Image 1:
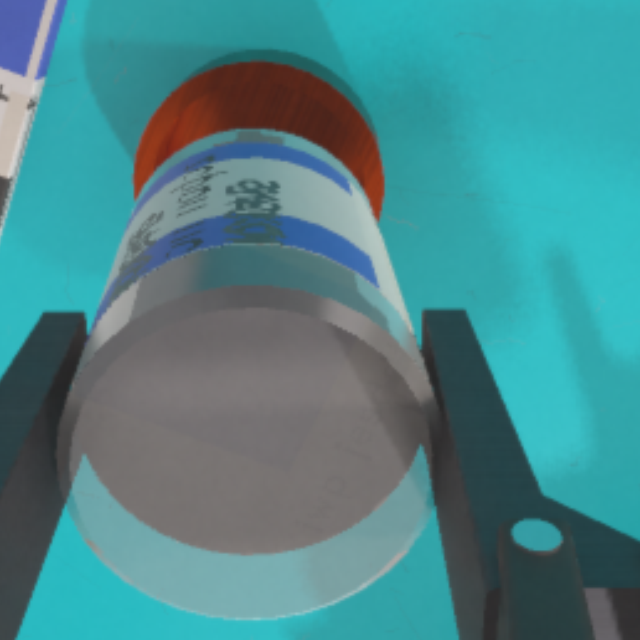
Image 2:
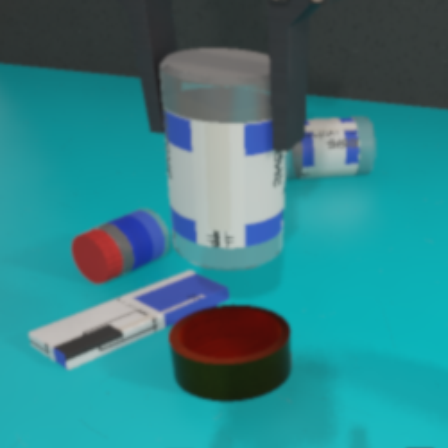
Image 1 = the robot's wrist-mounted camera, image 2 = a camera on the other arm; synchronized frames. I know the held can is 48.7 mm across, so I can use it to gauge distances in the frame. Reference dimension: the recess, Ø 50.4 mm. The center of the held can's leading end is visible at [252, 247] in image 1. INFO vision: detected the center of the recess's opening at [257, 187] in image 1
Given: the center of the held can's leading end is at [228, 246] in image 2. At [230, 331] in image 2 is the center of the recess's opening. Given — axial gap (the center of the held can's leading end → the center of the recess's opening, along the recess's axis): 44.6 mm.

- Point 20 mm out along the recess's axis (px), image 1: [250, 211]
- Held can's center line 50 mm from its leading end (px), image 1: [252, 368]
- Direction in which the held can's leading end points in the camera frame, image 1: [-0.03, -0.34, 0.94]
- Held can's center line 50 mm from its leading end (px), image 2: [226, 134]
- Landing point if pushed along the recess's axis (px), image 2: [235, 332]
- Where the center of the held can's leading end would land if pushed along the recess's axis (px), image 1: [269, 187]
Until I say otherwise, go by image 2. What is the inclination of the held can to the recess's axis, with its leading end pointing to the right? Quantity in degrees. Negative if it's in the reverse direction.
-3
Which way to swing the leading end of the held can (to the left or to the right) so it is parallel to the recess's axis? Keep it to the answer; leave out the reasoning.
Right
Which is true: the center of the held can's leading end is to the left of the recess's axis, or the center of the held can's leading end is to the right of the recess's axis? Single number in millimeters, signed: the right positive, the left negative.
2
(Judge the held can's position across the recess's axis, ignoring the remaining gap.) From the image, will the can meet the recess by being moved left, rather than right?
Yes
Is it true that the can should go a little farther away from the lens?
Yes
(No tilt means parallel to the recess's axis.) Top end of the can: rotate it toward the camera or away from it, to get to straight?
Away
